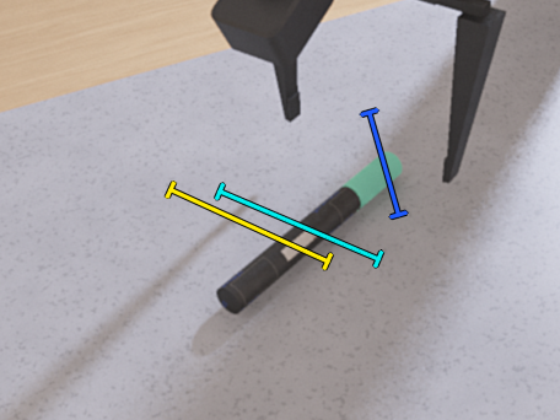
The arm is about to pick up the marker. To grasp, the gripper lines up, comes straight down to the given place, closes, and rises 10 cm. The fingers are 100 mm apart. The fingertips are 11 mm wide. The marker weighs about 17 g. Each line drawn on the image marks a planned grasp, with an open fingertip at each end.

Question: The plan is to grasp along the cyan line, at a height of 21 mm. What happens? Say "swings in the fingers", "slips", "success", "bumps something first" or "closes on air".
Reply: closes on air
